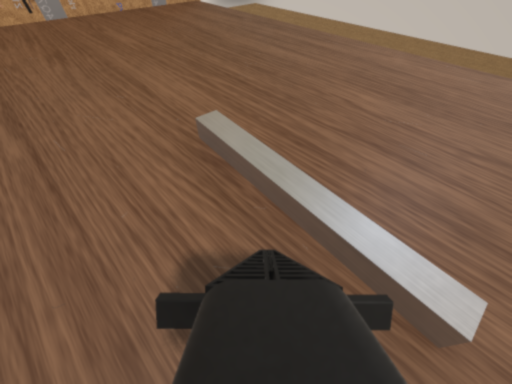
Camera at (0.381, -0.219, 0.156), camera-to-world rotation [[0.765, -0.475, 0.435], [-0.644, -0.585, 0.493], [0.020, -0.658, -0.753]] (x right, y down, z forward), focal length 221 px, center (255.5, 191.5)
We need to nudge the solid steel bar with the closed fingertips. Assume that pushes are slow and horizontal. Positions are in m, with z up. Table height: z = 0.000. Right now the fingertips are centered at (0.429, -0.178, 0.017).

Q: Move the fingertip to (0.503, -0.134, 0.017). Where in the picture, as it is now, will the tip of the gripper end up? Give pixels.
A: (295, 173)

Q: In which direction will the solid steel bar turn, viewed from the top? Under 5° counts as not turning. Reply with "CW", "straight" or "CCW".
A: straight

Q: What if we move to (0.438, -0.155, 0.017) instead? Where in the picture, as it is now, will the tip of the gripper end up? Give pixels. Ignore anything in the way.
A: (255, 228)

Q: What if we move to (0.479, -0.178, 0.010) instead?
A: (314, 224)
